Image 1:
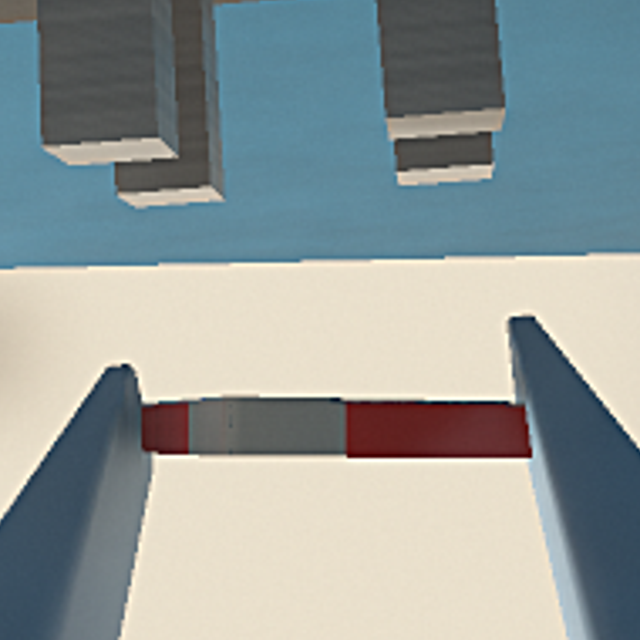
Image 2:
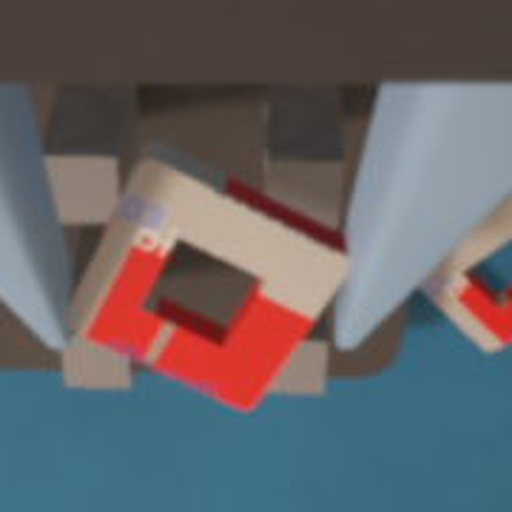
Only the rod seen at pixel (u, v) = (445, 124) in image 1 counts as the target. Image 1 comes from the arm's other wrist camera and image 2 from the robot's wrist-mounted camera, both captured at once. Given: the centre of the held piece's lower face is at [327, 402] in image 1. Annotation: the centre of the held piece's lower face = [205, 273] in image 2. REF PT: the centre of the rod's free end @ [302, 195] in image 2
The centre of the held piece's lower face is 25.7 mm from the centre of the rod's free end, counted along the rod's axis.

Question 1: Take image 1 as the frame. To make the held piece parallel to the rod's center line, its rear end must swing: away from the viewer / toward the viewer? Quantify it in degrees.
away, 1 degree
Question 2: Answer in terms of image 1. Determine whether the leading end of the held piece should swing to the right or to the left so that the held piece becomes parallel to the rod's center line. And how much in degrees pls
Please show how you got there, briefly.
Leading end at [327, 402]
10 mm back along its center line: [326, 516]
If it were straight, that would be at [334, 515]
The difference has a component of 8.5 px to the left
At about 11.09 px/mm, that's 8.5 / 11.09 = 0.8 mm
Its rear end leans asin(0.8 / 10) = 5° that way, so its leading end points to the right
=> left, 5 degrees
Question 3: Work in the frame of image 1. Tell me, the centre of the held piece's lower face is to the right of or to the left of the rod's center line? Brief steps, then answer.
Leading end at [327, 402], rod at [445, 124]
Gap along the axis ≈ 25.7 mm
Pushed straight on, it lands at [308, 127]
Its miss has a component of 137.2 px to the left
Scale that way ≈ 10.42 px/mm
Offset = 137.2 / 10.42 = 13.2 mm
=> left
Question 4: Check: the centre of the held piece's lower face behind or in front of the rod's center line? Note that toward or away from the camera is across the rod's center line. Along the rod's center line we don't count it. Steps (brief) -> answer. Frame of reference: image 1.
Image 1: leading end at [327, 402], rod at [445, 124]
Image 2: leading end at [205, 273], rod at [302, 195]
Let g be the gap along the axis, d the offset away from image 1's camera, and s the offset to the right in image 1
s ≈ -13.2 mm
In image 1 it looks 24.4 mm out along the axis: 0.98 g + 0.18 d + 0.01 s = 24.4
In image 2 it looks 9.4 mm out along the axis: 0.53 g + 0.84 d + 0.08 s = 9.4
Solving: g = 25.7 mm, d = -3.8 mm
=> in front
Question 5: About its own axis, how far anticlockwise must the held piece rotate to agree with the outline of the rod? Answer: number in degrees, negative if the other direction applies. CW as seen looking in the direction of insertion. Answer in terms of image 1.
26
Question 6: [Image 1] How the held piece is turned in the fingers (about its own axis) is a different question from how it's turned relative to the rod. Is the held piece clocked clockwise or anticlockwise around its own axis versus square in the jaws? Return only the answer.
clockwise
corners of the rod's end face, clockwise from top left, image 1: [385, 118], [505, 108], [501, 130], [389, 139]
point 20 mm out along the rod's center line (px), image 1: [463, 332]
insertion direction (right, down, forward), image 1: [-0.07, -0.98, 0.20]
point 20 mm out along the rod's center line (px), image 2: [304, 276]
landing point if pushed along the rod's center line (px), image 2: [214, 168]
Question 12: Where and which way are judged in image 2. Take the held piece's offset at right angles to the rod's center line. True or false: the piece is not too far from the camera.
True
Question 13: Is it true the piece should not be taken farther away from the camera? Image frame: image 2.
No
